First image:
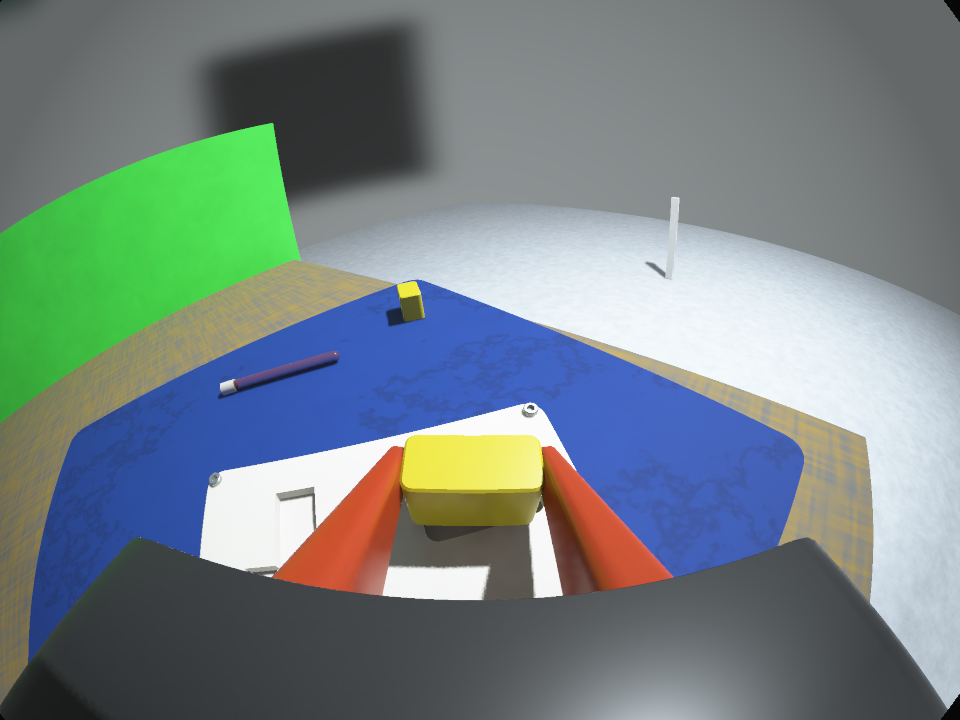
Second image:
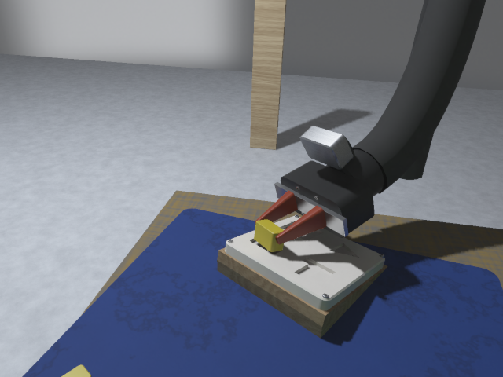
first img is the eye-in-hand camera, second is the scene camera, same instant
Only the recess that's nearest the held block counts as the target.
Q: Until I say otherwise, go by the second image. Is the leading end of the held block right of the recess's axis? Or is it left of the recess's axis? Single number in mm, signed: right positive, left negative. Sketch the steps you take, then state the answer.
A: Leading end at (267, 244), recess at (266, 245)
Gap along the axis ≈ 2.2 mm
Pushed straight in, it lands at (267, 246)
Its miss has a component of 1.7 px right
Scale that way ≈ 0.86 px/mm
Offset = 1.7 / 0.86 = 2.0 mm
Answer: 2.0
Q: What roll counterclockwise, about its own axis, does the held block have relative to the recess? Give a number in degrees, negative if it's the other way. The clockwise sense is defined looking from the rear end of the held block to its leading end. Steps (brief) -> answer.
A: Across its leading end, its midline runs from (261, 245) to (273, 243)
Matched to the recess, that would run from (263, 246) to (272, 242)
So it's rolled about 16° clockwise
Answer: -16
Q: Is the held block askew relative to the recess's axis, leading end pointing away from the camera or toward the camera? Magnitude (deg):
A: toward, 2 deg
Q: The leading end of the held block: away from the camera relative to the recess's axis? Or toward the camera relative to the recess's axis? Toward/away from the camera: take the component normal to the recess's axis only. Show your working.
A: The second image: leading end at (267, 244), recess at (266, 245)
The first image: leading end at (472, 500), recess at (480, 501)
Let g be the gap along the axis, d the offset away from the second image's camera, and s the offset to the right in the second image
s ≈ 2.0 mm
In the second image it looks 1.3 mm out along the axis: 0.89 g + 0.46 d = 1.3
In the first image it looks 0.5 mm out along the axis: 0.43 g - 0.61 d - 0.67 s = 0.5
Solving: g = 2.2 mm, d = -1.5 mm
Answer: toward
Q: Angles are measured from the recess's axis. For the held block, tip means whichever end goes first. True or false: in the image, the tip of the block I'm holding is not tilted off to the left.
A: True
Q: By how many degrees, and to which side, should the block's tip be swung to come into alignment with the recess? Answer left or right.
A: 2 degrees, left
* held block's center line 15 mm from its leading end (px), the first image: (472, 476)
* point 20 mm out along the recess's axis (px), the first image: (478, 470)
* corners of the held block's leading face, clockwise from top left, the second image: (253, 238), (265, 236), (283, 250), (271, 252)
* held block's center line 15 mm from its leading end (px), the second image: (269, 232)
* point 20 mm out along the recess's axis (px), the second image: (269, 229)
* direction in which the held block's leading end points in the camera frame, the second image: [-0.13, 0.94, 0.30]
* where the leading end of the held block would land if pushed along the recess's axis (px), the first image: (472, 503)
